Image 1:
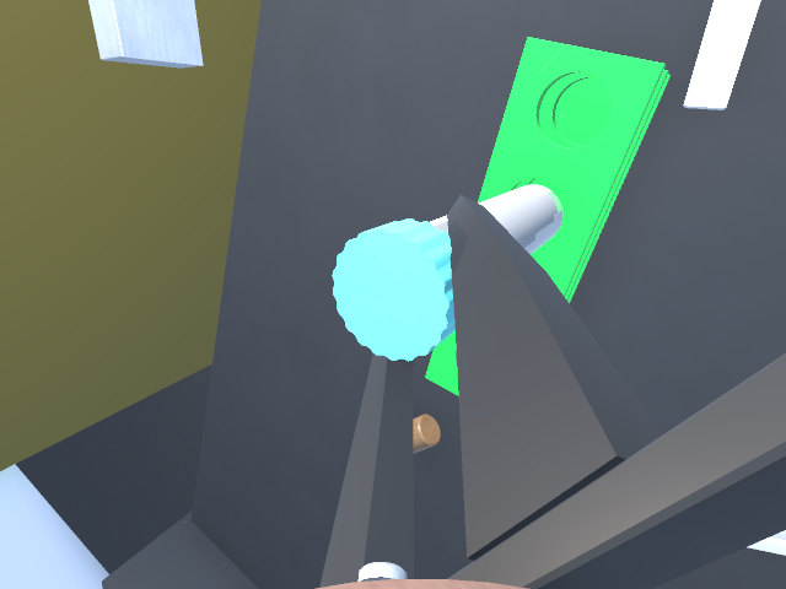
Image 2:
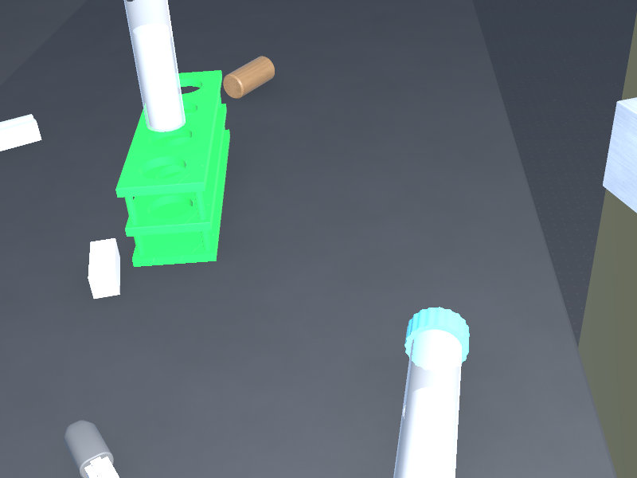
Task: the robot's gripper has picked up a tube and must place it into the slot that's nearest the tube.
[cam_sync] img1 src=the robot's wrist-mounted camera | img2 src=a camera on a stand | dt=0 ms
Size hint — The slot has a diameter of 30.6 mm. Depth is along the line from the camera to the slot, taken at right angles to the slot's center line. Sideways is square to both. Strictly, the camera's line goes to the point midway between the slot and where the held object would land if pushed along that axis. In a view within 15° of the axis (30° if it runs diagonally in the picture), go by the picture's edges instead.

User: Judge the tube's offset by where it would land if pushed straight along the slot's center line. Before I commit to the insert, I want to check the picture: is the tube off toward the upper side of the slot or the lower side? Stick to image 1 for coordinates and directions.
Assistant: It's off toward the lower side in the picture.
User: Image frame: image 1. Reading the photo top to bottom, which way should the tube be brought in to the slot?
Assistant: Toward the top
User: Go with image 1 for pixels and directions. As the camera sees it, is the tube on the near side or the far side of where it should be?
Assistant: the near side
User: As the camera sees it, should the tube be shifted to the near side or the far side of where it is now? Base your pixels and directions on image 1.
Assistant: the far side
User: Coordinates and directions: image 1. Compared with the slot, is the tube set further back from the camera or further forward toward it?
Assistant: Further forward
